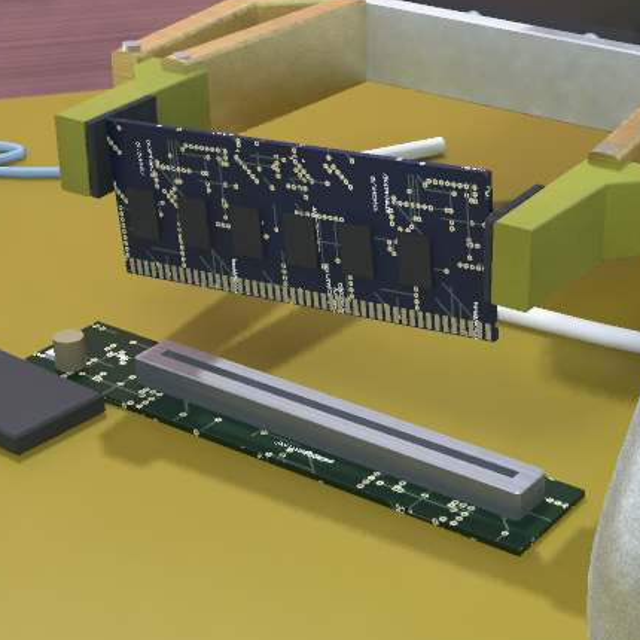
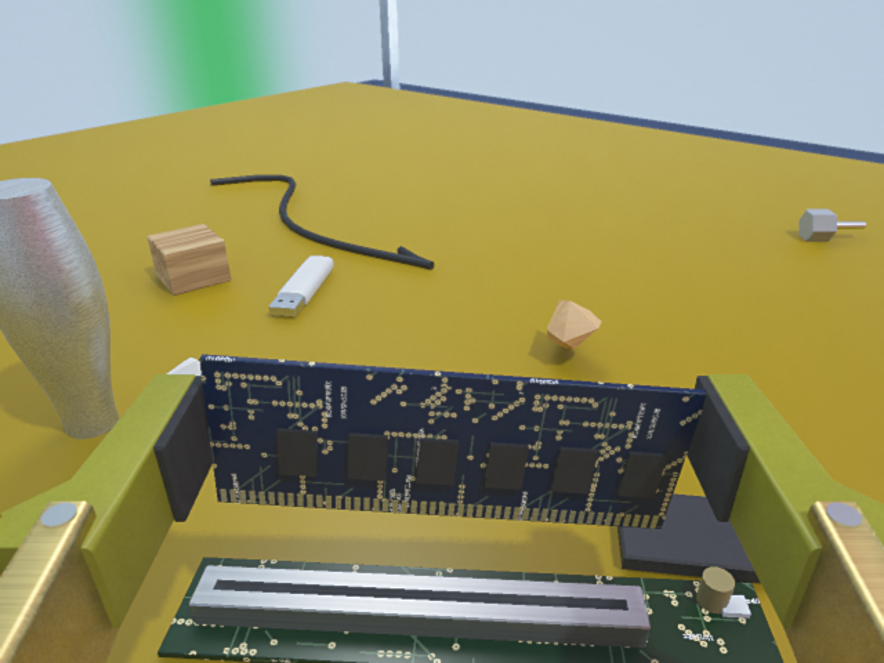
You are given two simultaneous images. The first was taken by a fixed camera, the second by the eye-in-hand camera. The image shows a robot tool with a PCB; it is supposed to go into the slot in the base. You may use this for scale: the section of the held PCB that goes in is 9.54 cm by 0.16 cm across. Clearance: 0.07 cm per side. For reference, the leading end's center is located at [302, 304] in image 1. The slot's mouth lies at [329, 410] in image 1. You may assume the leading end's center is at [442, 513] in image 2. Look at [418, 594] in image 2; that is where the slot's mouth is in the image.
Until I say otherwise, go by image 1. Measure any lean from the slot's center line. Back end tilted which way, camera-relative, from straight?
Away from the camera.
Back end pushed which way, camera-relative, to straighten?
Toward the camera.
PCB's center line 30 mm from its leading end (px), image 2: [454, 401]
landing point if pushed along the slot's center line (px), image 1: [305, 405]
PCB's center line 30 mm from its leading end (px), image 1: [289, 172]
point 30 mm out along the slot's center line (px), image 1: [327, 288]
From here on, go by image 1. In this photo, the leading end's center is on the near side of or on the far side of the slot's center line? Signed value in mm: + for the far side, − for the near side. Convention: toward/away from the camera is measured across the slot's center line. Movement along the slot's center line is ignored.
3
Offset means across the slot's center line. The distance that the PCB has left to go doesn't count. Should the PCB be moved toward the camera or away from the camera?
toward the camera
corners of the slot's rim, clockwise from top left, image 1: [163, 355], [172, 351], [514, 470], [507, 476]
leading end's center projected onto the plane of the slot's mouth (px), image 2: [443, 591]
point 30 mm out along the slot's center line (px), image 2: [414, 499]
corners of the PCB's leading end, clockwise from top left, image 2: [231, 498], [648, 523], [650, 529], [229, 503]
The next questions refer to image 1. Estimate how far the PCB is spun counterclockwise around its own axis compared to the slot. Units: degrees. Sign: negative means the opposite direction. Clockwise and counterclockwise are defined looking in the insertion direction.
3.4
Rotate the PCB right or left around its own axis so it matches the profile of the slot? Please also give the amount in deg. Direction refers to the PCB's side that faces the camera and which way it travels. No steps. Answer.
left, 3.4 degrees
